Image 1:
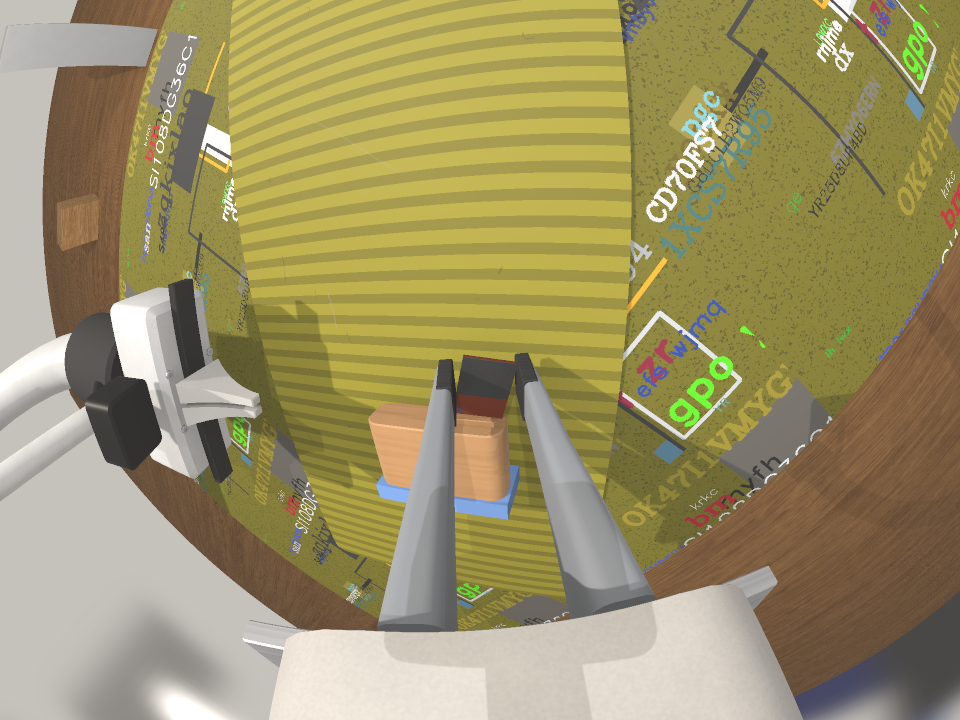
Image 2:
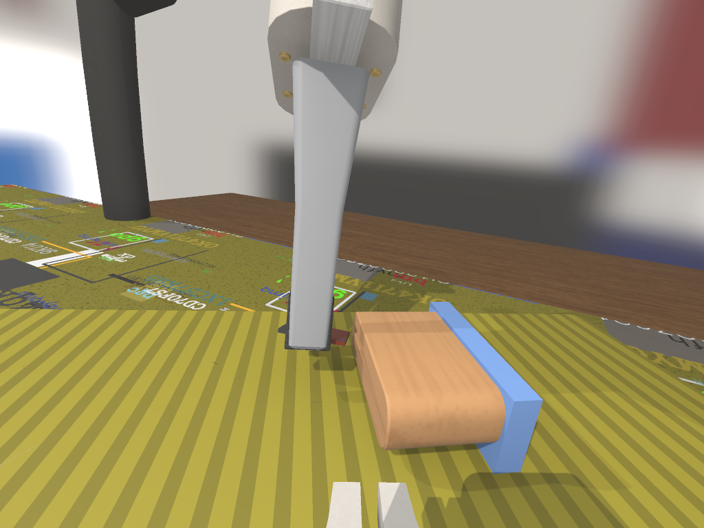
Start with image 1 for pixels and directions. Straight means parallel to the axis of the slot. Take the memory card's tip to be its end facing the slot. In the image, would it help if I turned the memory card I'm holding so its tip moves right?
Yes
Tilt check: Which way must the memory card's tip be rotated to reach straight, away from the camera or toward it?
The tip must be rotated 10° toward the camera.
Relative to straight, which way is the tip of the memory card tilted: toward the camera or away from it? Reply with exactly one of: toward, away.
away
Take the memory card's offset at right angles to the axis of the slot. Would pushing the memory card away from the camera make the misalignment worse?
No
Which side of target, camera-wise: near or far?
Near.
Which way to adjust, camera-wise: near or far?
Far.
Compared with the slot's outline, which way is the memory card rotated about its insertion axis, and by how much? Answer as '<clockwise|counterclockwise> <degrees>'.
counterclockwise 18
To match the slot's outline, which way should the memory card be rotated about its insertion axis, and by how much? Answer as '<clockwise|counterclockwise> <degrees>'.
clockwise 18
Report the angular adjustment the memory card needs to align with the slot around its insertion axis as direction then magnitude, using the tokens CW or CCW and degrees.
CW 18
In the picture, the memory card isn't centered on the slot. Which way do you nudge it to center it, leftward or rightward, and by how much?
Leftward, 5.1 mm
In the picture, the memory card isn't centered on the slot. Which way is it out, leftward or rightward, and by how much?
Rightward, 5.1 mm
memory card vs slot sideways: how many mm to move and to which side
5.1 mm, left
